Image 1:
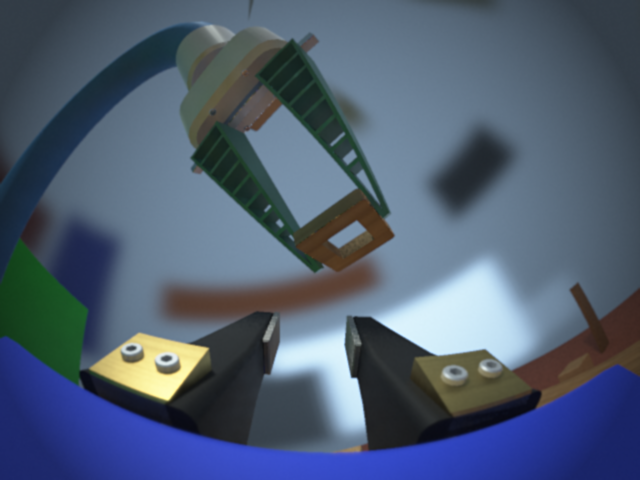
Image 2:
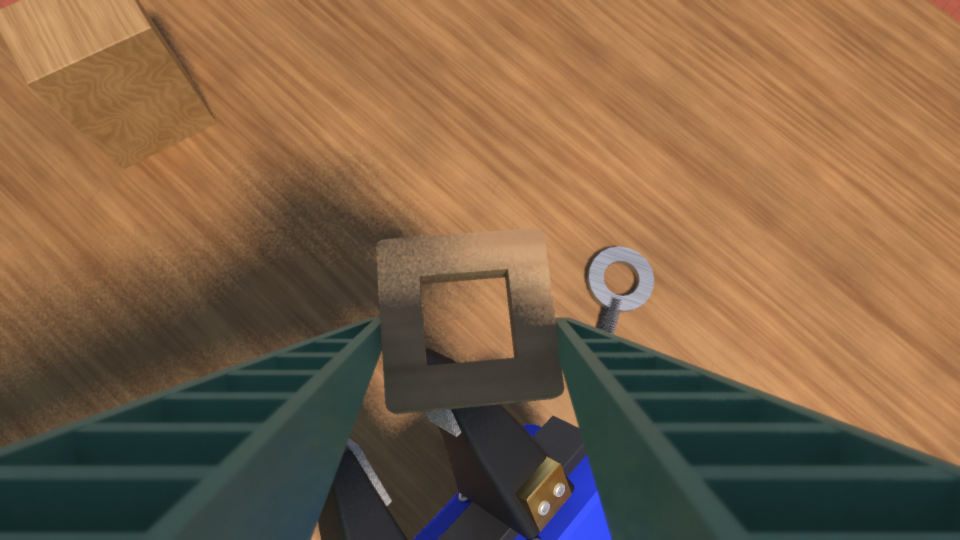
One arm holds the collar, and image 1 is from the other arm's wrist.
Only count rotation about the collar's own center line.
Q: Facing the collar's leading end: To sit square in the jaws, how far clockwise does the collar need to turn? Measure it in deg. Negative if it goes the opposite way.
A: -6

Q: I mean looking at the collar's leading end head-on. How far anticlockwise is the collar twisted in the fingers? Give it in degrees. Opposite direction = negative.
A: -6

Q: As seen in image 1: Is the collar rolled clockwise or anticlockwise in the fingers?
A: clockwise
